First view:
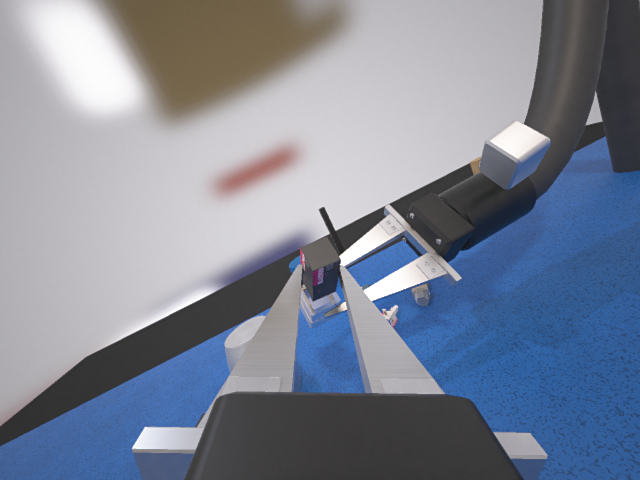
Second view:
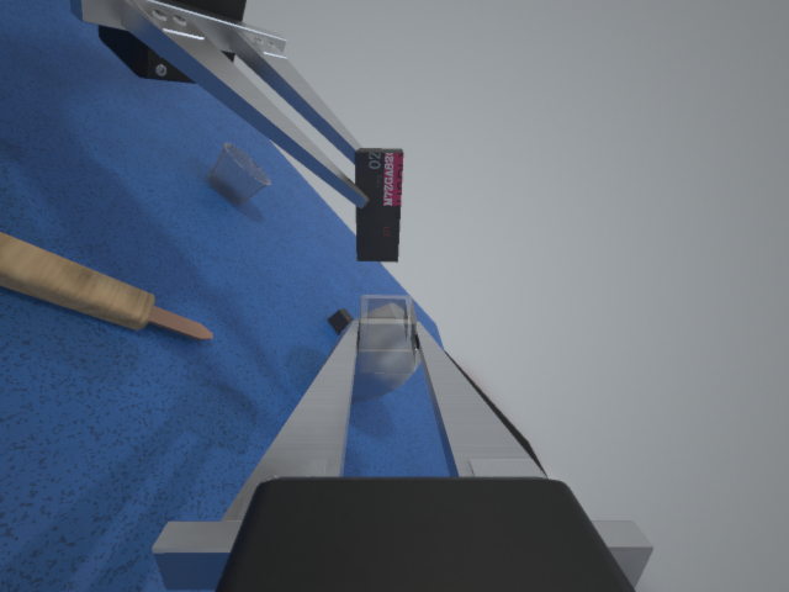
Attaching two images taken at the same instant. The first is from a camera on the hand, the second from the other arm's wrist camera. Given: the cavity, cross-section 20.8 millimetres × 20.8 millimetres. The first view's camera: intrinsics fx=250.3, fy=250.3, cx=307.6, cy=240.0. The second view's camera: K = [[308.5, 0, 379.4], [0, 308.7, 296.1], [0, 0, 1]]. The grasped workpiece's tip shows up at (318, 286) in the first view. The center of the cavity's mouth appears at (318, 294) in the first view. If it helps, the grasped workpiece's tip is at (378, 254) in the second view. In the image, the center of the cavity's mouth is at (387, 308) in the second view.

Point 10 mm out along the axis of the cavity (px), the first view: (318, 289)
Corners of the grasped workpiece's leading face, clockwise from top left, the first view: (302, 280), (324, 272), (335, 291), (313, 301)
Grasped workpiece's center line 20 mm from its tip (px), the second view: (379, 214)
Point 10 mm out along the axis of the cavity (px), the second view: (387, 291)
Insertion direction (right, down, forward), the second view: [-0.02, 0.87, 0.49]
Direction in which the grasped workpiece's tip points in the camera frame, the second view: [-0.02, 0.87, 0.49]
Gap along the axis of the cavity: 29.2 mm
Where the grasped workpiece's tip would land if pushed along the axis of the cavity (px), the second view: (377, 305)
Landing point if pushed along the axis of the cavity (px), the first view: (318, 300)
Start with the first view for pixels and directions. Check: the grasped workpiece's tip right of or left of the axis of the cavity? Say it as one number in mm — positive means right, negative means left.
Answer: -0.2
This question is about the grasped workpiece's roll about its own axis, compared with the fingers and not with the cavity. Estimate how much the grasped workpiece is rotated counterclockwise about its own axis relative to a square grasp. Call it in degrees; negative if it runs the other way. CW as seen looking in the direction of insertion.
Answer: +25
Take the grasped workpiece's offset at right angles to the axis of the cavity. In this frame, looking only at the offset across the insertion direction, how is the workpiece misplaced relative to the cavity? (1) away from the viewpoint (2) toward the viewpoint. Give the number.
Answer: 2
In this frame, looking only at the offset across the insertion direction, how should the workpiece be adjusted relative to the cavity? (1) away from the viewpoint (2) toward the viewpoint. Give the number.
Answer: 1
